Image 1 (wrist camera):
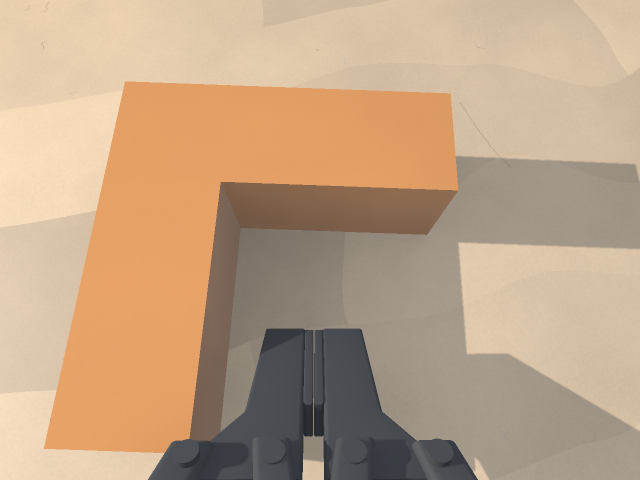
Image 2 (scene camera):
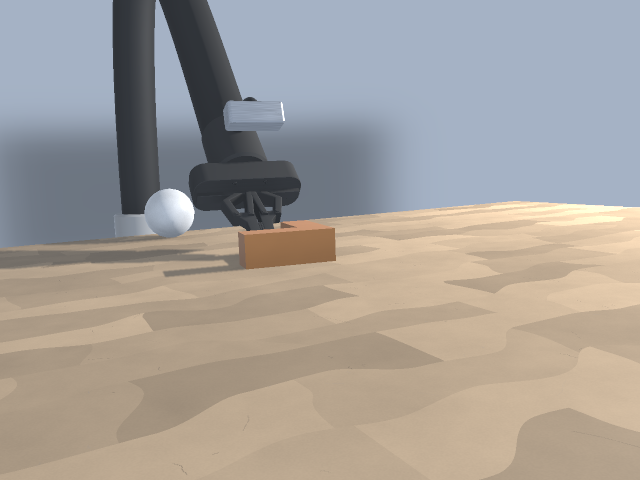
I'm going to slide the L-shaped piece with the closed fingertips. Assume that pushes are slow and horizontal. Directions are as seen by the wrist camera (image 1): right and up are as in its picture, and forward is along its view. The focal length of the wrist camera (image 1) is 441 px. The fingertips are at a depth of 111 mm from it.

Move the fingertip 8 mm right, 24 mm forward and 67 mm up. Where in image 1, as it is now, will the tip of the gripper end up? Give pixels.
[340, 108]

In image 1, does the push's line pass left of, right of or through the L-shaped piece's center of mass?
Right of it

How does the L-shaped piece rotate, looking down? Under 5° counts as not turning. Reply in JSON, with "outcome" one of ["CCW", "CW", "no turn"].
{"outcome": "CCW"}
